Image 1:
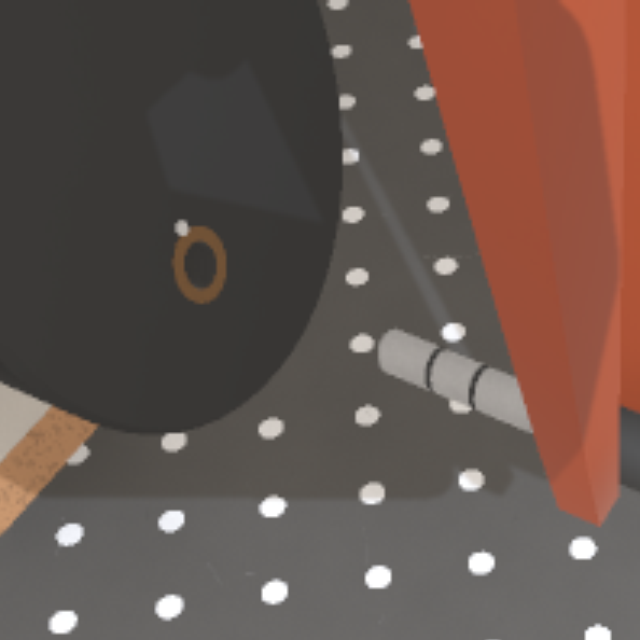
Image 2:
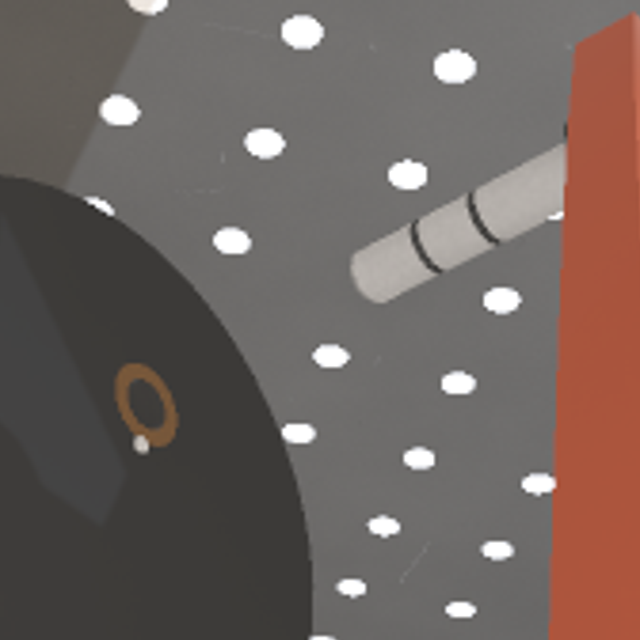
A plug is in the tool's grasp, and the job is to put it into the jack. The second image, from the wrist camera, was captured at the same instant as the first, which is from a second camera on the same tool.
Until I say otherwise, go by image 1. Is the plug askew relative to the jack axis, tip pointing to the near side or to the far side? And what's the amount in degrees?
0.6° to the near side

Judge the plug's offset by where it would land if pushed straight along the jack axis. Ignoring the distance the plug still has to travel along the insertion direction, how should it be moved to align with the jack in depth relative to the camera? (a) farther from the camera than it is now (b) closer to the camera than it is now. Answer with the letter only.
b

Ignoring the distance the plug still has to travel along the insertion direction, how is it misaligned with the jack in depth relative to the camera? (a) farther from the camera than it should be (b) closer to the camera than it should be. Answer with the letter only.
a
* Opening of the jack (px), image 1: [200, 265]
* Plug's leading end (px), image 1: [386, 348]
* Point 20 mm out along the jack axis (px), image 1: [306, 307]
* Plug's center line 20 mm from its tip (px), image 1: [499, 395]
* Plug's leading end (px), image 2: [363, 280]
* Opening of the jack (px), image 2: [146, 404]
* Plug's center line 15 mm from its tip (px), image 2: [472, 224]
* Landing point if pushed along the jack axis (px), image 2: [147, 389]
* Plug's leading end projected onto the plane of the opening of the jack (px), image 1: [208, 277]

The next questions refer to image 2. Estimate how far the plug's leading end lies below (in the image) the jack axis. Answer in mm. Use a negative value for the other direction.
-1.6

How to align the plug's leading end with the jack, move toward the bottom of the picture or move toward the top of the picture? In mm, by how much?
1.6 mm down
